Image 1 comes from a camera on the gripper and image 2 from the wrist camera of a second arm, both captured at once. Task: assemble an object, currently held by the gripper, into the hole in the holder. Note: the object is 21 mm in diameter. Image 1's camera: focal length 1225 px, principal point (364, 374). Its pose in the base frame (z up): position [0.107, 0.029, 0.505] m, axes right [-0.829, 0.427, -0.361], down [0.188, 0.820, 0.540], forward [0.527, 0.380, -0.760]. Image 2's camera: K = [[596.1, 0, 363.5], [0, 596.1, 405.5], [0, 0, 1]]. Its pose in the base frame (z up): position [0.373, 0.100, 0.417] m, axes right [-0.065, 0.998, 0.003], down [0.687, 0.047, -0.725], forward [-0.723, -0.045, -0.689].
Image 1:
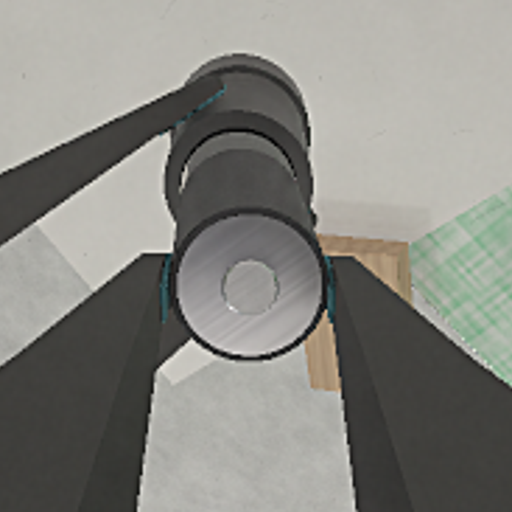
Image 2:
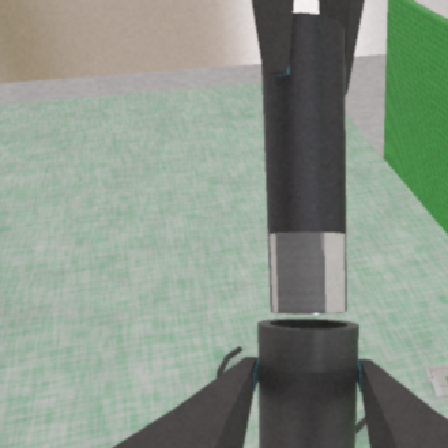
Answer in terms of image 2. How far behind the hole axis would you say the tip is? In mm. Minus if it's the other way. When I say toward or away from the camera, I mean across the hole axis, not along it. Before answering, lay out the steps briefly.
Image 2: tip at (309, 312), hole at (308, 323)
Image 1: tip at (238, 189), hole at (238, 185)
Let g be the gap along the axis, d the offset away from image 2's camera, and s the offset to the right in image 2
s ≈ 0.0 mm
In image 2 it looks 3.0 mm out along the axis: 0.99 g + 0.12 d = 3.0
In image 1 it looks 0.0 mm across the axis (right is positive): 0.79 d + 0.61 s = 0.0
Solving: g = 3.0 mm, d = 0.0 mm
=> 0.0
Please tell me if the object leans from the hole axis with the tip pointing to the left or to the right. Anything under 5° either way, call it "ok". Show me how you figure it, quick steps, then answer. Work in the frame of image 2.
Tip at (309, 312)
50 mm back along its center line: (304, 115)
If it were straight, that would be at (311, 112)
The difference has a component of 6.8 px to the left
At about 3.96 px/mm, that's 6.8 / 3.96 = 1.7 mm
Its tail end leans asin(1.7 / 50) = 2° that way, so its tip points to the right
=> ok
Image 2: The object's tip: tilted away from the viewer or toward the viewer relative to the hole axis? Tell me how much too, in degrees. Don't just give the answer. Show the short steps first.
If it were straight, the object would be seen about 84° from end-on
It's seen about 88° from end-on
Its tail end leans 88 - 84 = 4° away from the viewer, so its tip points toward the viewer
=> toward, 4°
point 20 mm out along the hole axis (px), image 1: (237, 213)
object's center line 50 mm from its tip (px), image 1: (245, 251)
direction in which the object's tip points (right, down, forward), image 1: [-0.12, -0.32, 0.94]
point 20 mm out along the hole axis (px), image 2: (309, 248)
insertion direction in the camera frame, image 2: [-0.03, 0.97, 0.25]
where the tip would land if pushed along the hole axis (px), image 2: (308, 323)
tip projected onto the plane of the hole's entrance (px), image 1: (238, 185)
